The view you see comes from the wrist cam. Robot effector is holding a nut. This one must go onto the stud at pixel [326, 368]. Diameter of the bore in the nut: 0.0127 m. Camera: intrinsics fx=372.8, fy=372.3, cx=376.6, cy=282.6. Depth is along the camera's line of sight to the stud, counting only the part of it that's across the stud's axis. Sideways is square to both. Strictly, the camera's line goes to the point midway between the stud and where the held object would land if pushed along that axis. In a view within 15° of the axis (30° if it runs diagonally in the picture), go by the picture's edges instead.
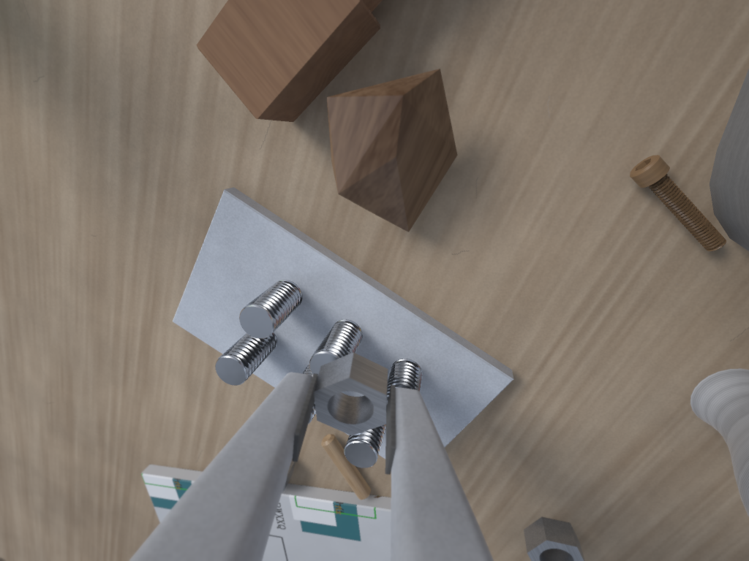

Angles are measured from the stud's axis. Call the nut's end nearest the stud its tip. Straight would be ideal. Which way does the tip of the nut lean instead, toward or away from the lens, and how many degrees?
Toward the lens, 4°

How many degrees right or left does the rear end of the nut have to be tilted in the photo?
11° left.

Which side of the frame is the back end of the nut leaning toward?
Right

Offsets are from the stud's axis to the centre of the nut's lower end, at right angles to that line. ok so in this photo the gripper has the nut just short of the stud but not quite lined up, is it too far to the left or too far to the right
too far to the right

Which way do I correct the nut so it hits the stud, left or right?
left
